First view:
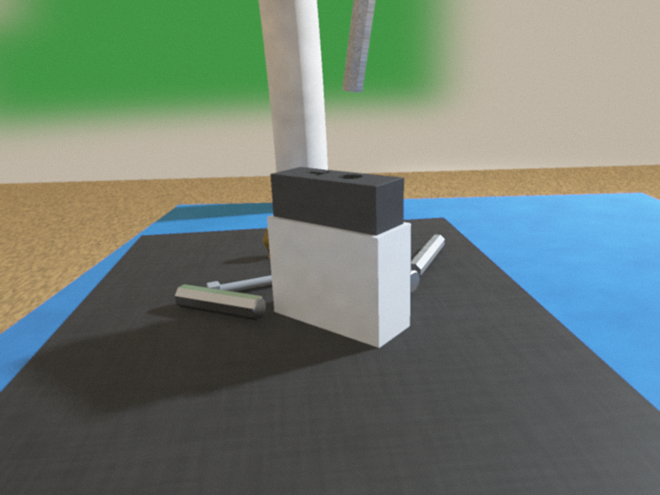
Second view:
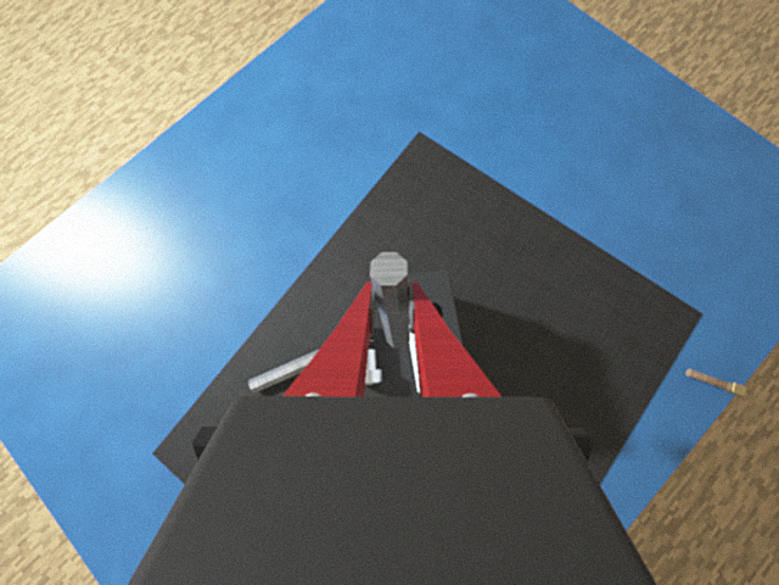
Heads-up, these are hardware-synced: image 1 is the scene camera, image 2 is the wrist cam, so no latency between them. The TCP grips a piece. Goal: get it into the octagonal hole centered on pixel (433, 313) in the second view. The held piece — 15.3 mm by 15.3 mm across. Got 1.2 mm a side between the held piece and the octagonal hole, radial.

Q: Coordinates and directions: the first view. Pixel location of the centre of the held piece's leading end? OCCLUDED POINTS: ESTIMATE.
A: (352, 90)

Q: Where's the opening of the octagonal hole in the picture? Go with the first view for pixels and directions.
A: (350, 176)

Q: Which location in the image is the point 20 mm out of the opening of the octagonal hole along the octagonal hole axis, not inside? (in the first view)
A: (349, 149)

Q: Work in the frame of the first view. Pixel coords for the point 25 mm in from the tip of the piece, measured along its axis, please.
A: (356, 55)

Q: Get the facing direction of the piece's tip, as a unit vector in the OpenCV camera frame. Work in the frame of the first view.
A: [-0.12, 0.89, 0.43]

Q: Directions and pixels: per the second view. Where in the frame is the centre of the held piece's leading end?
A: (398, 337)

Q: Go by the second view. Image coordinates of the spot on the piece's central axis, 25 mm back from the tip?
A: (396, 324)

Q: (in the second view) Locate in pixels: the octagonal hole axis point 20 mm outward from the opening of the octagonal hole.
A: (435, 309)

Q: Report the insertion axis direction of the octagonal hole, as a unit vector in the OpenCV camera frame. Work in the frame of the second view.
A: [0.03, 0.21, 0.98]

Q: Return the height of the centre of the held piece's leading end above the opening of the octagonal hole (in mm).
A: 59 mm

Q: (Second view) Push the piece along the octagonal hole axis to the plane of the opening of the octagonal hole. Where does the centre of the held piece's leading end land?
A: (399, 343)

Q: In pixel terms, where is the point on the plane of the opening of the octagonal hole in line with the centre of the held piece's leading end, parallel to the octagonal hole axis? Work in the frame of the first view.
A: (354, 167)

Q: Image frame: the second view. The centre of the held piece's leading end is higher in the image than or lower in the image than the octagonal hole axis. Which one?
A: lower

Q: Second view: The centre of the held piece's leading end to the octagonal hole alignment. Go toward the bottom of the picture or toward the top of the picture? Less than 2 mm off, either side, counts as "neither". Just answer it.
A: up

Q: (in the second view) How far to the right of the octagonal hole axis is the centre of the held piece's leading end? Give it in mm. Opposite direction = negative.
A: -28

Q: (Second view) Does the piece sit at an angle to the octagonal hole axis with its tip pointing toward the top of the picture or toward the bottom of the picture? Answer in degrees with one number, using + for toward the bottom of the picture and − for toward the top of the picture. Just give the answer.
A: 12

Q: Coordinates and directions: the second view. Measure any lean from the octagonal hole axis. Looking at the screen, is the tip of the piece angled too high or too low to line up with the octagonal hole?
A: Too low

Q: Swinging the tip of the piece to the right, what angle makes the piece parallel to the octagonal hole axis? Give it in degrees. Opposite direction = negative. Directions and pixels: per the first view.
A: 9

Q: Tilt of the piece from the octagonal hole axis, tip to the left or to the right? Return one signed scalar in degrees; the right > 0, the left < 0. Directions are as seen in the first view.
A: -9
